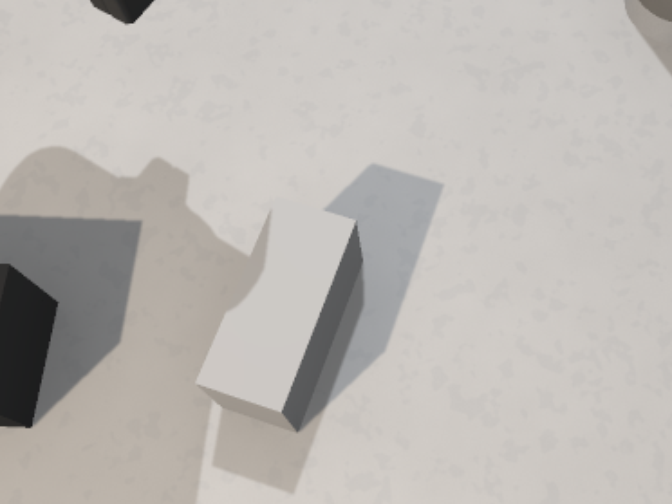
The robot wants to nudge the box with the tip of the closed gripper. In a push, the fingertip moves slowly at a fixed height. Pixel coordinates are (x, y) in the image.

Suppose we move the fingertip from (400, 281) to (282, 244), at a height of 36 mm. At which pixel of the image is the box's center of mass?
(287, 316)

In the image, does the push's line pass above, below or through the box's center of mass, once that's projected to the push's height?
Above it

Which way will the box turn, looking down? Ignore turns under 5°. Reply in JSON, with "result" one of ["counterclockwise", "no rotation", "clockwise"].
{"result": "counterclockwise"}
